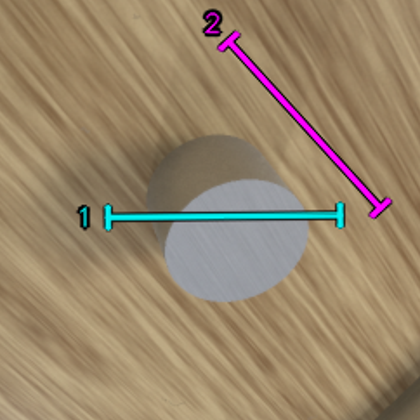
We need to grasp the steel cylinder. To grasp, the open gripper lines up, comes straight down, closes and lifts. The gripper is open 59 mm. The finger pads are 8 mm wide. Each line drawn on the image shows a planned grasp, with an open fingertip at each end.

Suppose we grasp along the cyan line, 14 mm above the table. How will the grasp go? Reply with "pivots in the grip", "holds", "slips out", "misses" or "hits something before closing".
holds
